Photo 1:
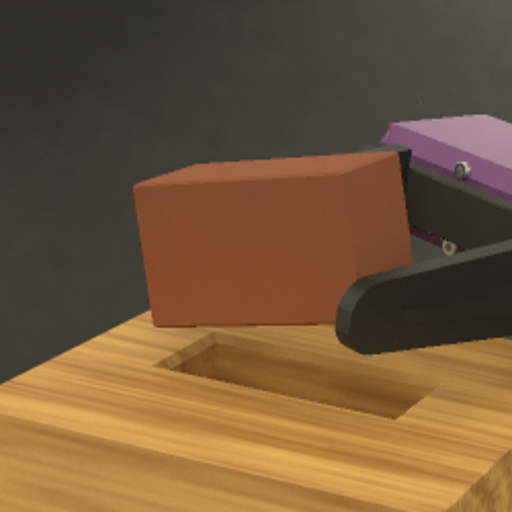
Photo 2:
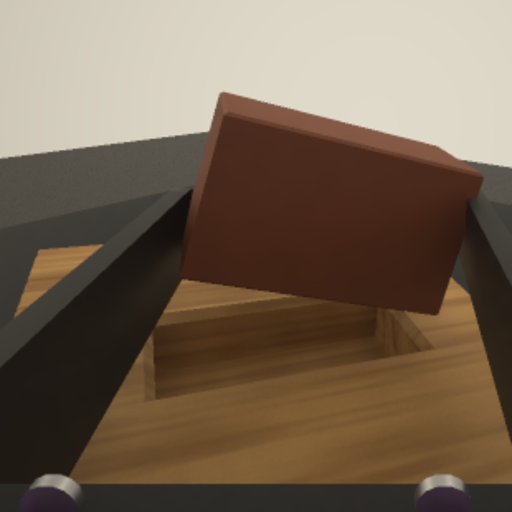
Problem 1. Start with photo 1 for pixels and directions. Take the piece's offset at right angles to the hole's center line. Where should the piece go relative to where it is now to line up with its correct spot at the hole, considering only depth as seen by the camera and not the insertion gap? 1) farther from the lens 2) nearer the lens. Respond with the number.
2
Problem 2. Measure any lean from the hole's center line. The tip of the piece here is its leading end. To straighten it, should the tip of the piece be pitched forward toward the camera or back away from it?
The tip should be pitched back away from the camera.
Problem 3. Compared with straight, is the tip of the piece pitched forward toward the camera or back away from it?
The tip is pitched forward toward the camera.
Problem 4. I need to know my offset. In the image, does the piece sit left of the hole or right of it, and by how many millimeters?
Left of it, 4.3 mm
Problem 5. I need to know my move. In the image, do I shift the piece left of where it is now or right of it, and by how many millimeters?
Right of it, 4.3 mm
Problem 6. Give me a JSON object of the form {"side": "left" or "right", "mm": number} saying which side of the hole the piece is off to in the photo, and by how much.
{"side": "left", "mm": 4.3}
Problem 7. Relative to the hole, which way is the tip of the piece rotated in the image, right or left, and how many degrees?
Right, 12 degrees
